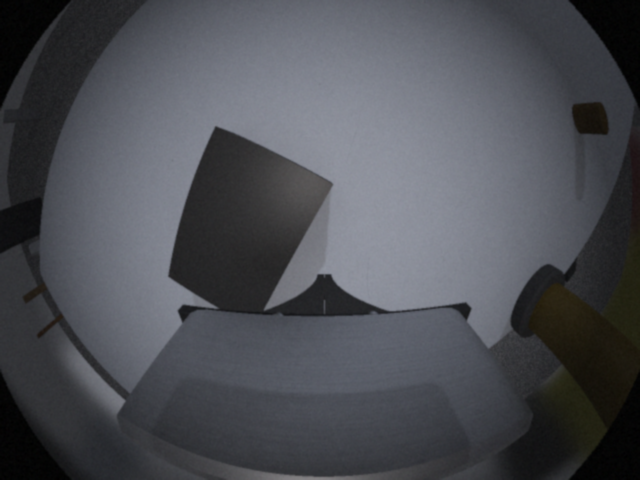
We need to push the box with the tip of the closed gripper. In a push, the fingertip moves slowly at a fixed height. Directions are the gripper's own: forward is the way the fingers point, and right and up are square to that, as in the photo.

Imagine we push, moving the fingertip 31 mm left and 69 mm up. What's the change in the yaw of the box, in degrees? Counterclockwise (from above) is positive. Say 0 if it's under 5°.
37

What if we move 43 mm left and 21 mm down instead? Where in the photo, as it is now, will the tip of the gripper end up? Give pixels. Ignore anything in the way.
(258, 309)

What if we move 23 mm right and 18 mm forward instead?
(359, 268)
